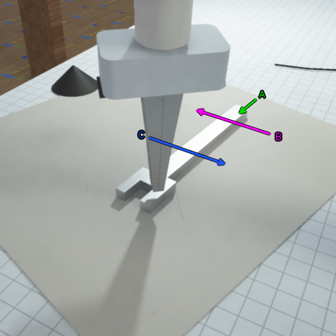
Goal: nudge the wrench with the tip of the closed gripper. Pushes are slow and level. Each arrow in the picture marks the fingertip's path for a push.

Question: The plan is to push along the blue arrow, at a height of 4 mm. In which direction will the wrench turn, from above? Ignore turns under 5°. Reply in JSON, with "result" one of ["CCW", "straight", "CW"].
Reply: {"result": "CW"}
